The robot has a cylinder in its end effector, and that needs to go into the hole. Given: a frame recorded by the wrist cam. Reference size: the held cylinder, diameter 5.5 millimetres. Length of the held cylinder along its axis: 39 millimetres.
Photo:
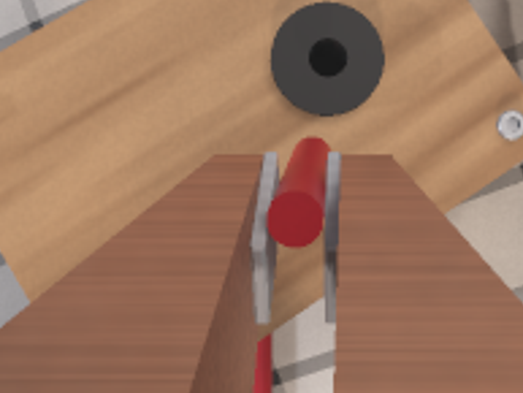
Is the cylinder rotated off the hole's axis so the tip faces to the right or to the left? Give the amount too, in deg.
right, 5°
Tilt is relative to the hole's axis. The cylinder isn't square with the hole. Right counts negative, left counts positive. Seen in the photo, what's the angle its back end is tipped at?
5°
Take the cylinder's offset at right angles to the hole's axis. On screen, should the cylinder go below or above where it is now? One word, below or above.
above
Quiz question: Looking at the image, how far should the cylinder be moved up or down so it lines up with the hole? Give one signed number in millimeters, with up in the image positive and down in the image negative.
+15.3 mm
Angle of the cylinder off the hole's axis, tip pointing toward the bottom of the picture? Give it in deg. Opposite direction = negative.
-12
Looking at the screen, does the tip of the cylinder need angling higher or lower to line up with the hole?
Lower
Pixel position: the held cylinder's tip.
(312, 156)
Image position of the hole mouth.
(328, 57)
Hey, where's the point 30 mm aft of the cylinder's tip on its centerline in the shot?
(300, 200)
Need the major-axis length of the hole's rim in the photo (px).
39 px
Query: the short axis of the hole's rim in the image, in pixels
38 px
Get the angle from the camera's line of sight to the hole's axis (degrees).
10°
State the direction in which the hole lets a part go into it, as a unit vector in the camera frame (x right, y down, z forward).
[-0.10, 0.19, 0.98]
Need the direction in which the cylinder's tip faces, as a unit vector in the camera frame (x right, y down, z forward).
[0.00, -0.01, 1.00]
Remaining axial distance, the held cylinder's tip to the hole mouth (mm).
Hard to tell when looking along the axis: probably 3 to 17 mm. A side view would settle it.
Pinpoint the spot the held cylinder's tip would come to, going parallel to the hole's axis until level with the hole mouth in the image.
(309, 158)
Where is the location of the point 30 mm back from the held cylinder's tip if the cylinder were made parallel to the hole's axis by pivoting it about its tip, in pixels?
(327, 142)
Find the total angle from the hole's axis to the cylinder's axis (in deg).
13°
